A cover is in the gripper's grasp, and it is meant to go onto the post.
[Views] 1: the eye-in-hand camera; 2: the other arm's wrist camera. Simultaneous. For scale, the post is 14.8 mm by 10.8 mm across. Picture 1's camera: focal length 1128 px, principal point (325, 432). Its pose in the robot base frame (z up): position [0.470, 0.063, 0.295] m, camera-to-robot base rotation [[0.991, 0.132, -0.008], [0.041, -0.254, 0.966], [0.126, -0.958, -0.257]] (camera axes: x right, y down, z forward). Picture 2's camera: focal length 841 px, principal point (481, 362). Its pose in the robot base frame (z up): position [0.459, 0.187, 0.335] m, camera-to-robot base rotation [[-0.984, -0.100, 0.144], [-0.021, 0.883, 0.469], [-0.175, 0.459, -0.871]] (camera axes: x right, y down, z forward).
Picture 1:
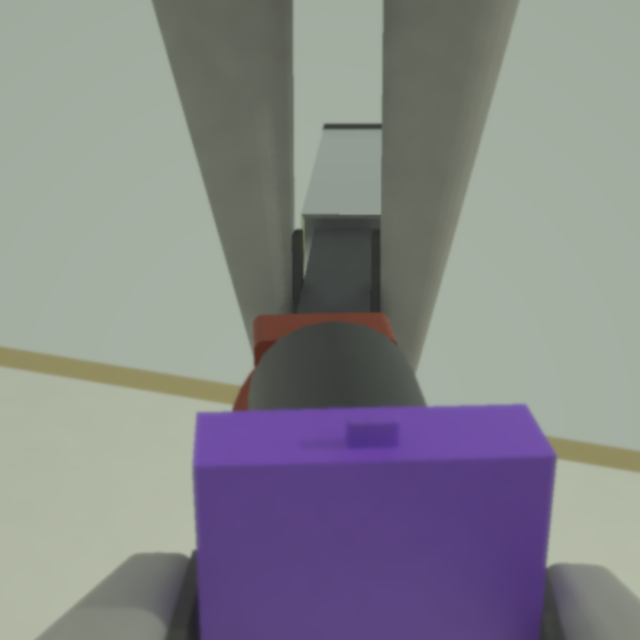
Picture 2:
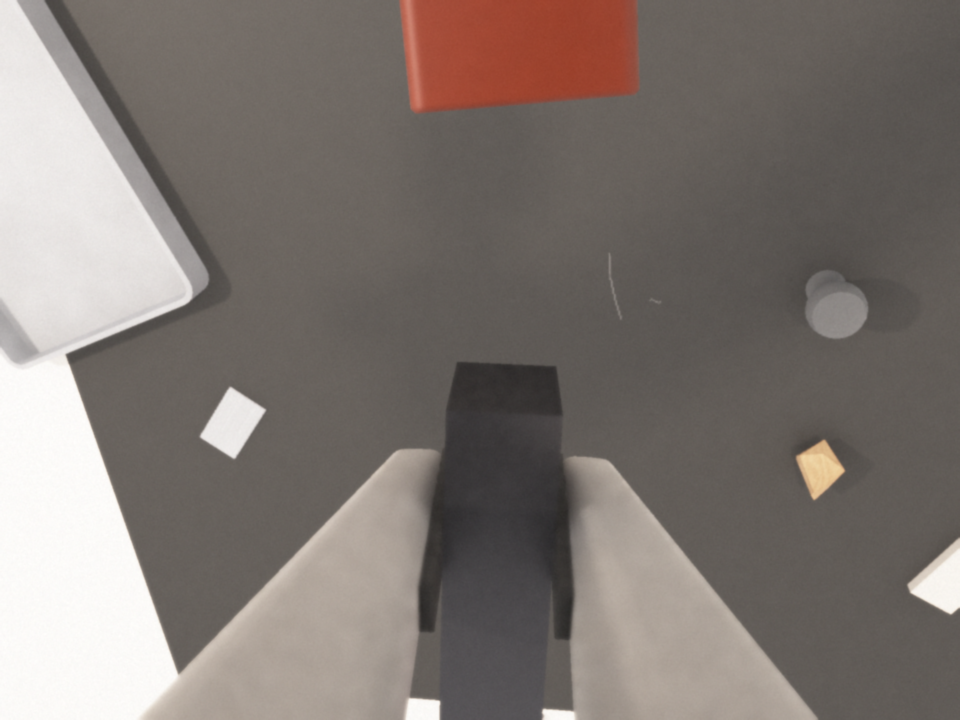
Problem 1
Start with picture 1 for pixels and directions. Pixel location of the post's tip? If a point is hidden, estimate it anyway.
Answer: (333, 362)
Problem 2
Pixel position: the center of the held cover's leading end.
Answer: (320, 390)
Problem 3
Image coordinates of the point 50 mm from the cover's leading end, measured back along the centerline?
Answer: (360, 615)
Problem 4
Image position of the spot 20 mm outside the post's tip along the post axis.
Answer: (327, 416)
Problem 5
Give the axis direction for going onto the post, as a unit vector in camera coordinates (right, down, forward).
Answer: [0.05, -0.42, 0.91]
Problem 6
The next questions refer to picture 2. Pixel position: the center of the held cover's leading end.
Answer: (524, 101)
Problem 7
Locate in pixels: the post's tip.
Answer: (505, 386)
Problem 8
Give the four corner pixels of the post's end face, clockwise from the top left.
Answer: (457, 361), (556, 366), (563, 416), (445, 410)
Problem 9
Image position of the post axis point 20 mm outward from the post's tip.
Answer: (514, 184)
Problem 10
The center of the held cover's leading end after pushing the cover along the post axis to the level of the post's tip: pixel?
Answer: (510, 411)
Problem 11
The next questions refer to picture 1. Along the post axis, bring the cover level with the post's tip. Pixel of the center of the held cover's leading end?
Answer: (329, 318)
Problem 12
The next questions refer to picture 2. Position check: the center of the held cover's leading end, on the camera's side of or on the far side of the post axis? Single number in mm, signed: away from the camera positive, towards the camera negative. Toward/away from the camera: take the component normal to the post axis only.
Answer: -6.9
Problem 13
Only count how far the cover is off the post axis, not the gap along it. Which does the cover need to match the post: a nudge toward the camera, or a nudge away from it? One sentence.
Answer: It needs a nudge away from the camera.
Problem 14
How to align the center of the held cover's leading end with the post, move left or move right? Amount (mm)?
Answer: left, 0.5 mm
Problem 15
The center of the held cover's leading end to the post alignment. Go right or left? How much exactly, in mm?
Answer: left, 0.5 mm
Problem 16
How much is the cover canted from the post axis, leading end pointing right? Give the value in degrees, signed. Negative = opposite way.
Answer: 7
